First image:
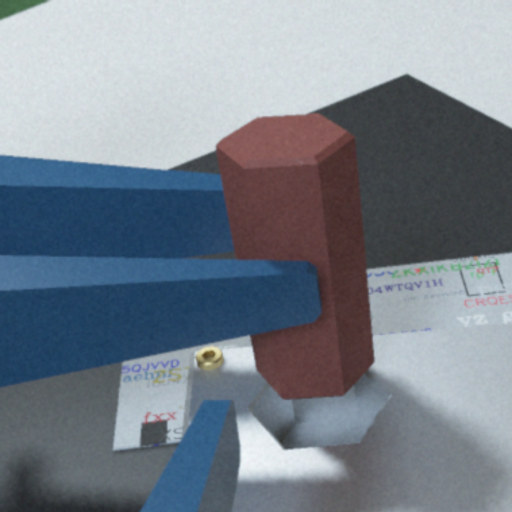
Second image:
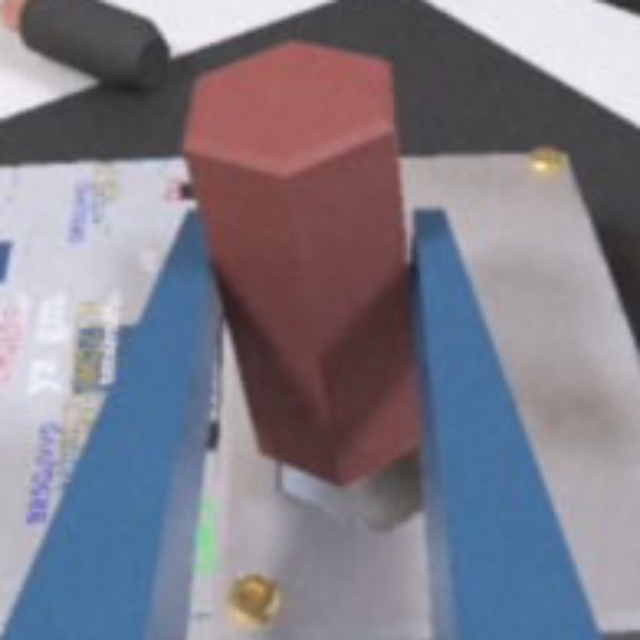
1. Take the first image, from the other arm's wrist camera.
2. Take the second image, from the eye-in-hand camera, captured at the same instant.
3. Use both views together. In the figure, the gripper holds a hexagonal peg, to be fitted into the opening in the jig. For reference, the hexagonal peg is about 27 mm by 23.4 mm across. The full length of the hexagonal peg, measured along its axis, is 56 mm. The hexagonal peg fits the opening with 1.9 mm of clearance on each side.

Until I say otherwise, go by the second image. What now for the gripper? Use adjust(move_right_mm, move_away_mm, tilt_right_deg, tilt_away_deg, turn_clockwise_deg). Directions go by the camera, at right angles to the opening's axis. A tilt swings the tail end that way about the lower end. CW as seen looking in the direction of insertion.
adjust(4.4, 0.5, 6, 1, -3)
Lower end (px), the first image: [316, 369]
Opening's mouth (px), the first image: [319, 400]
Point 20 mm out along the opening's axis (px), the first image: [310, 334]
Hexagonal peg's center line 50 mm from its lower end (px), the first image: [288, 163]
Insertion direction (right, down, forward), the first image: [0.03, 0.72, 0.69]
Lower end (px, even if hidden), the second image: [342, 415]
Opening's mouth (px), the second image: [372, 438]
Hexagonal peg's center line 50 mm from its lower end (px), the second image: [295, 137]
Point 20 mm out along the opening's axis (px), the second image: [374, 344]
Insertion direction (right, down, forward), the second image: [0.00, 0.78, 0.62]
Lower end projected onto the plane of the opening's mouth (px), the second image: [342, 440]
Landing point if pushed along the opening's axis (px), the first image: [318, 387]
